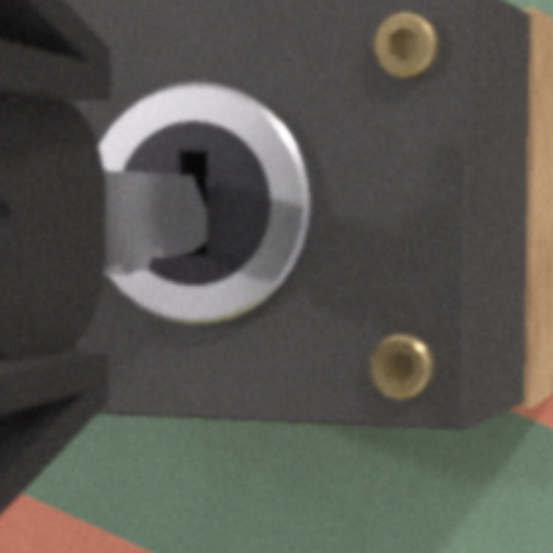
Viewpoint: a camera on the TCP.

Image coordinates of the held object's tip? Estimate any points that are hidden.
x=195, y=225
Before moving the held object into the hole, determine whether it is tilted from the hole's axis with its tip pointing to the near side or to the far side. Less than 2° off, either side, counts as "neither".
neither
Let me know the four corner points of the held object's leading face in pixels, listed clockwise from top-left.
x=185, y=210, x=206, y=211, x=206, y=240, x=184, y=240
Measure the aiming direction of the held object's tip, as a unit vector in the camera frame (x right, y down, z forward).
[0.18, -0.02, 0.98]
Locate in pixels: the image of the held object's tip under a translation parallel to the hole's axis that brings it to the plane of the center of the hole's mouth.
x=196, y=225
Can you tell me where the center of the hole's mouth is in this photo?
x=192, y=203
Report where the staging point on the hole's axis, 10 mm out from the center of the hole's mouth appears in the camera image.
x=139, y=202
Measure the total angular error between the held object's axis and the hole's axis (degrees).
0°
